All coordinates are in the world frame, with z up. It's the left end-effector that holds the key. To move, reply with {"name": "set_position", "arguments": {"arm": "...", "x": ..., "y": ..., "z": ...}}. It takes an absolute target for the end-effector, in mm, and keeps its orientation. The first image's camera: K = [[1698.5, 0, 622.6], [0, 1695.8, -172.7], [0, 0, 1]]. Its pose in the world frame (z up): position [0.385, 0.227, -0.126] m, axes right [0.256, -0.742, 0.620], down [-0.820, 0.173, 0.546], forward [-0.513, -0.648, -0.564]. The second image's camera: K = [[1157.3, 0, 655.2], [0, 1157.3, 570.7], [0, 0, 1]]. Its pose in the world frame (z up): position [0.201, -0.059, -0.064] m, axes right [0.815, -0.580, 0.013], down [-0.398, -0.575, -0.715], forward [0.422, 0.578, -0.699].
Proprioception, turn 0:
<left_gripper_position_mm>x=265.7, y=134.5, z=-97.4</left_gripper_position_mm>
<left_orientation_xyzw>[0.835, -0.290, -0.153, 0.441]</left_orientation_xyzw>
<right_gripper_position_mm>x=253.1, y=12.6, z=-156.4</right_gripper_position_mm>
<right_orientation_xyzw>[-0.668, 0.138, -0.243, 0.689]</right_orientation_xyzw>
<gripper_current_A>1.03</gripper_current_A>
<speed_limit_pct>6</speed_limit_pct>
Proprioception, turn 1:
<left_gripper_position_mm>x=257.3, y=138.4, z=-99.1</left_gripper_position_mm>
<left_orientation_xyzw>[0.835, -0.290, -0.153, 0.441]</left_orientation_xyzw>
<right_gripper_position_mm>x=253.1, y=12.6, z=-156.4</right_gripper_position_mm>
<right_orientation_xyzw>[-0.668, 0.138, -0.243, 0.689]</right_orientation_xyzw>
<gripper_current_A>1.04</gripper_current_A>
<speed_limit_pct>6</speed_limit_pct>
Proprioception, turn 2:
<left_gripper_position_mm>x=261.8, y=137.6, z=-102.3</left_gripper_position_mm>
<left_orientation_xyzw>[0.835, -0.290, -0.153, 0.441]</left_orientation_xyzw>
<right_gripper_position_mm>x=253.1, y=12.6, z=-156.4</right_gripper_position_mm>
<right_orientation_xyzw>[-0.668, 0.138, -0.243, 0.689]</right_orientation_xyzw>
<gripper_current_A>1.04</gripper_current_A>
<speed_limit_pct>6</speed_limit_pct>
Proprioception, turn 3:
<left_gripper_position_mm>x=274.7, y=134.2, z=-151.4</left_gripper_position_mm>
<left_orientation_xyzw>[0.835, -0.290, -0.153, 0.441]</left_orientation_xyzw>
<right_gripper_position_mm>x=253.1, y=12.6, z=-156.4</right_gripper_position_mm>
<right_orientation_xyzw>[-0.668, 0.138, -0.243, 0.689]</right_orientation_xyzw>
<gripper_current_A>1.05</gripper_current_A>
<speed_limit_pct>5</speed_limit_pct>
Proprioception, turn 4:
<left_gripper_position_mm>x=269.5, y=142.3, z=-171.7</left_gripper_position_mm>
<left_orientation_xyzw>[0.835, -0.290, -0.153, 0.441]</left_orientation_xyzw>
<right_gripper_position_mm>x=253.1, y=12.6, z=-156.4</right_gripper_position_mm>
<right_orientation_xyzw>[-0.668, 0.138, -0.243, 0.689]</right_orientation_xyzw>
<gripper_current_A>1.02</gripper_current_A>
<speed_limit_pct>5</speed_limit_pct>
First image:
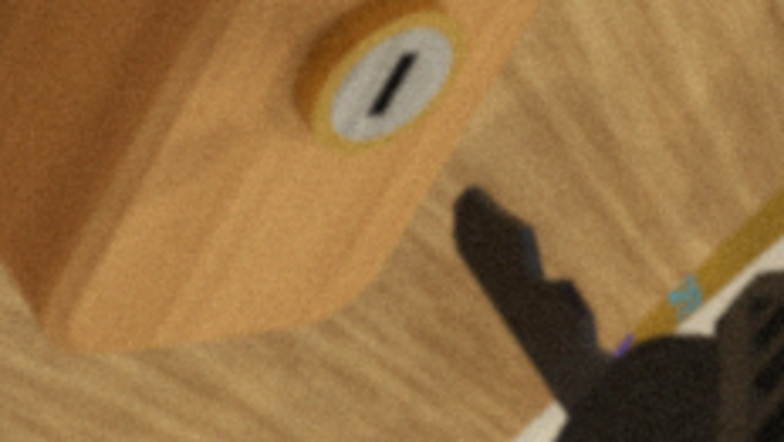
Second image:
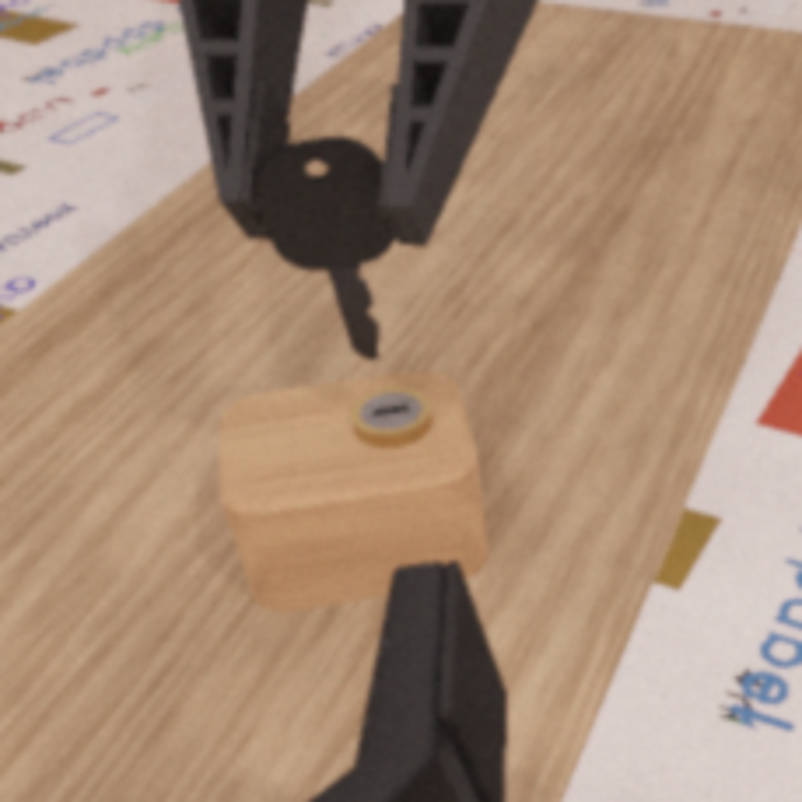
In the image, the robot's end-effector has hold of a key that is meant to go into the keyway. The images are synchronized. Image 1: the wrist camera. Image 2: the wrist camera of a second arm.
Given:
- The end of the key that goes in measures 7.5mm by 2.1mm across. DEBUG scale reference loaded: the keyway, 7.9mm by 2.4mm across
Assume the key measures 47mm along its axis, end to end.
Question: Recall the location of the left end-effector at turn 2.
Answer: x=261.8, y=137.6, z=-102.3
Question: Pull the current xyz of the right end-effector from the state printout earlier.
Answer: x=253.1, y=12.6, z=-156.4
